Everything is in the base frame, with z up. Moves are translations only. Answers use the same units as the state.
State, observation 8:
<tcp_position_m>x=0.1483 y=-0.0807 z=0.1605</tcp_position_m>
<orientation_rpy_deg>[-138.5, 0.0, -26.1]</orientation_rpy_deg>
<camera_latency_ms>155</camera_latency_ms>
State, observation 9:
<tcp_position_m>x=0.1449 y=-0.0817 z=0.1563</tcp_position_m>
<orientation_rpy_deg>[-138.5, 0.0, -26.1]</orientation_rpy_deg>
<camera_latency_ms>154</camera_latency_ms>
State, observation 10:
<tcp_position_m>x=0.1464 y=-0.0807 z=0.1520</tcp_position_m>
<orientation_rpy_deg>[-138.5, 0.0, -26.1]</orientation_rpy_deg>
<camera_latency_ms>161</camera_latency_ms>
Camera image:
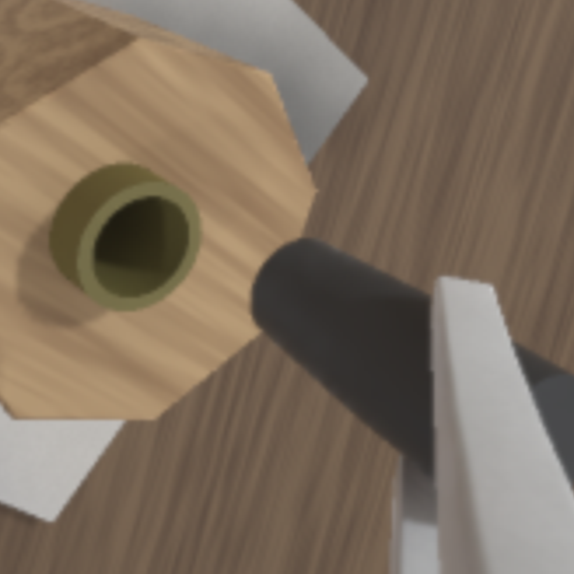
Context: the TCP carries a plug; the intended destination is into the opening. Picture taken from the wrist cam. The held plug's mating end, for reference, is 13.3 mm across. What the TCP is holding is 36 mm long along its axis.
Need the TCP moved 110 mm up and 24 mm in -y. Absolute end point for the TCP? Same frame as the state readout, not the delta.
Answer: x=0.1464 y=-0.1047 z=0.2620
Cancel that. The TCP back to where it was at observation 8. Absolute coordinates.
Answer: x=0.1483 y=-0.0807 z=0.1605
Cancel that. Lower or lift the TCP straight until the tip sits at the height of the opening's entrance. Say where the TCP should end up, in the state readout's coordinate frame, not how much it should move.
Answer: x=0.1464 y=-0.0807 z=0.1213
